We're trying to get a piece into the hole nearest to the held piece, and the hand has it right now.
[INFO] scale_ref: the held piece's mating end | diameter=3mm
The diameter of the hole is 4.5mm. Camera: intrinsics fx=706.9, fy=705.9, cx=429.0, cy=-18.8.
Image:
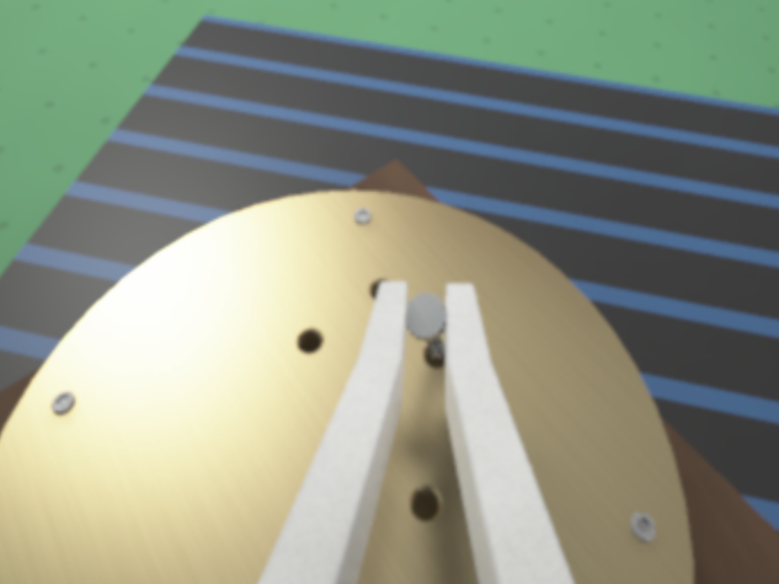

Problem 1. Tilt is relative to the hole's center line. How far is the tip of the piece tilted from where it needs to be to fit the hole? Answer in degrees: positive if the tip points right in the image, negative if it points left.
+6°

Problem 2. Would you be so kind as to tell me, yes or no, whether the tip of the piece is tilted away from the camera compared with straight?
Yes
